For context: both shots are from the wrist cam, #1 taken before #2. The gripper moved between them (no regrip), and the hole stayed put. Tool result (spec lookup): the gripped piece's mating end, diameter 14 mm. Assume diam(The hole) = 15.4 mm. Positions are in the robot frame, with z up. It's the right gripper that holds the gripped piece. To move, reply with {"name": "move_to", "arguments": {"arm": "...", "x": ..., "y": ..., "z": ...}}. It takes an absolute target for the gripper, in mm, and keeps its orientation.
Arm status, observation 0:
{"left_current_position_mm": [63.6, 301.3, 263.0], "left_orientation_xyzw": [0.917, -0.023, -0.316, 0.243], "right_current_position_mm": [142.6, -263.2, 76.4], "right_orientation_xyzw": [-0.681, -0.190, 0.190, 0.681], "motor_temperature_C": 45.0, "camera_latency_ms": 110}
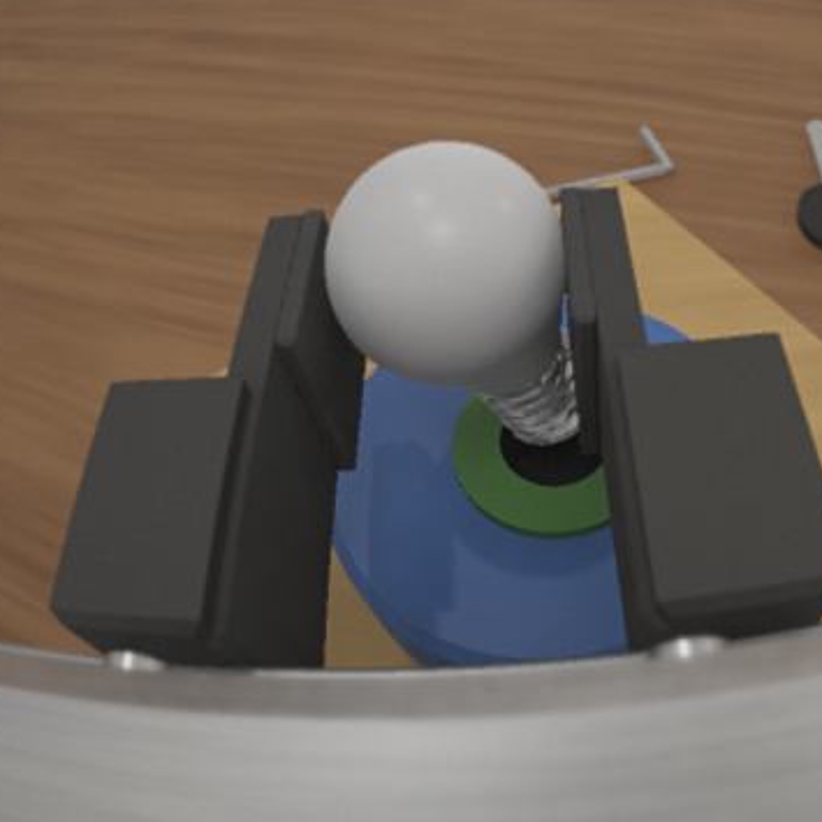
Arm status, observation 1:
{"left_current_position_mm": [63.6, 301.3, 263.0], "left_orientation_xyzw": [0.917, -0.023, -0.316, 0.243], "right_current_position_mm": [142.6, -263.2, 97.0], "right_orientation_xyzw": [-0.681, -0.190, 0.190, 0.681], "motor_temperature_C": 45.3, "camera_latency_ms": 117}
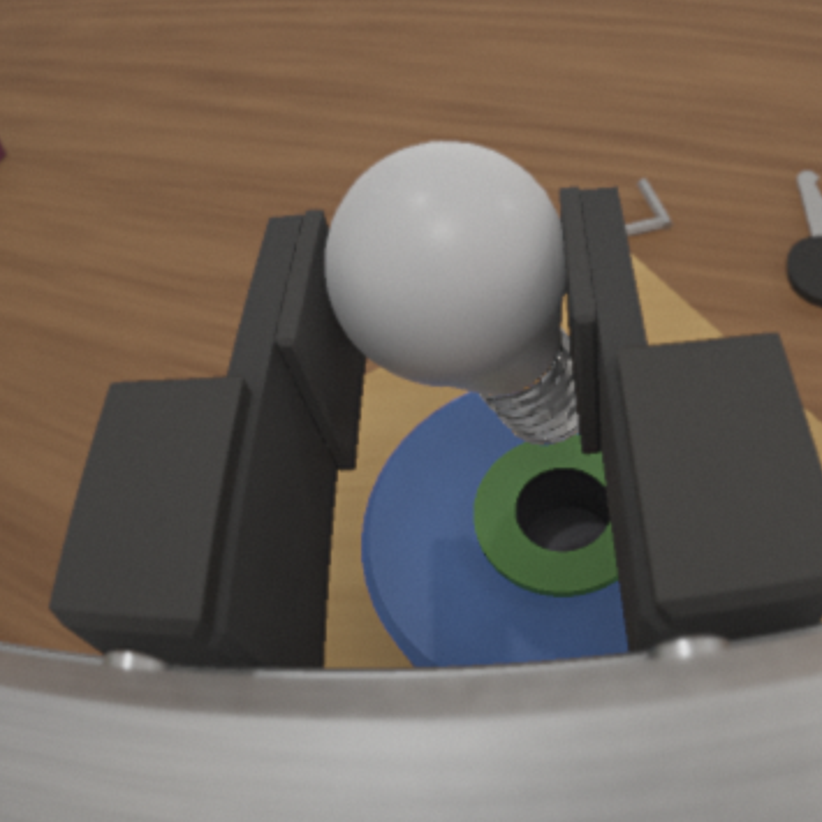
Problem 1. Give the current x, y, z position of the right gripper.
[142.6, -263.2, 97.0]
